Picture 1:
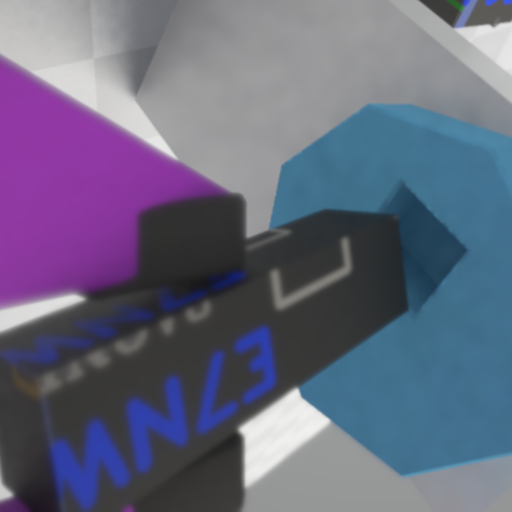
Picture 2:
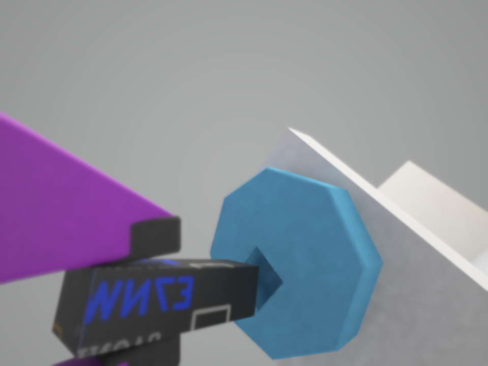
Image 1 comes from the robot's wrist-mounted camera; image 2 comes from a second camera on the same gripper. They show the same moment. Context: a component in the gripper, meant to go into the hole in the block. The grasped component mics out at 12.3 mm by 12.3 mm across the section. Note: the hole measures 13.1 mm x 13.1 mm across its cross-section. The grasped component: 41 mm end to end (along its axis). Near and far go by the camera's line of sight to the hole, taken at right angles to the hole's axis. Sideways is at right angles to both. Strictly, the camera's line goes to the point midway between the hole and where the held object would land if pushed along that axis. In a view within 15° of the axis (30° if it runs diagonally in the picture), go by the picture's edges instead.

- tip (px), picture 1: (365, 257)
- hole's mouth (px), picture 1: (407, 249)
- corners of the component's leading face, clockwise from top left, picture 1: (325, 208), (397, 214), (408, 310), (336, 295)
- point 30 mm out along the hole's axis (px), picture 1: (240, 308)
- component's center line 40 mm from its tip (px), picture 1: (33, 429)
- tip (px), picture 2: (239, 285)
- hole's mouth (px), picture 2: (256, 278)
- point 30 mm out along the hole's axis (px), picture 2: (166, 300)
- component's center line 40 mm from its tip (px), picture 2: (78, 301)
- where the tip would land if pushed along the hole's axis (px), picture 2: (259, 280)
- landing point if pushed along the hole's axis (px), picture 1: (400, 245)

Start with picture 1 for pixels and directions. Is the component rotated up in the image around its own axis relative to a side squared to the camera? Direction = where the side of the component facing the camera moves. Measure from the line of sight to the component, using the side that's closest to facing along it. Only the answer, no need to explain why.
no

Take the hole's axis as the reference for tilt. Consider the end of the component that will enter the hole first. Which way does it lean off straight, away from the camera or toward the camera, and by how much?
Toward the camera, 5°

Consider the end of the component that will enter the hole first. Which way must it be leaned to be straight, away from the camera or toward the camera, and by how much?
Away from the camera, 5°

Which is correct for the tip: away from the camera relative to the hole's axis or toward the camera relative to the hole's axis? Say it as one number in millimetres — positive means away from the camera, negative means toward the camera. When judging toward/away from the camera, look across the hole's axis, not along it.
+0.8

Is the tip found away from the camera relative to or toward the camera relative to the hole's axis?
away

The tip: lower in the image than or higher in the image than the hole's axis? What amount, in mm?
higher, 0.8 mm

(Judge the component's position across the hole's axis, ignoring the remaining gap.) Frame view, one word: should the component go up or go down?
down

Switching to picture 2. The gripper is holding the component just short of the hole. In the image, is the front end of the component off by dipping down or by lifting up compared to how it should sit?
down

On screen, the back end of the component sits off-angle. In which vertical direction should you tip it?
Down
